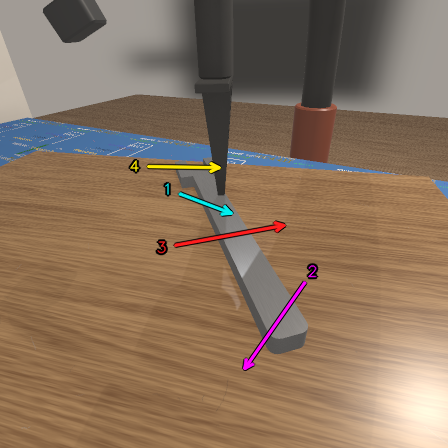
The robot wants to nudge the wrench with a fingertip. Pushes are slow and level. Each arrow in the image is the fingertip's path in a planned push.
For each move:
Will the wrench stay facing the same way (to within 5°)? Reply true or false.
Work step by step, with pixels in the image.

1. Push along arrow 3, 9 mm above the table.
Center of mass: [219, 209]
Path: [175, 245] to [283, 225]
Looking along the push, its line passes 48 mm right of the center of mass.
Pushing on the right turns it counterclockwise.
Answer: false
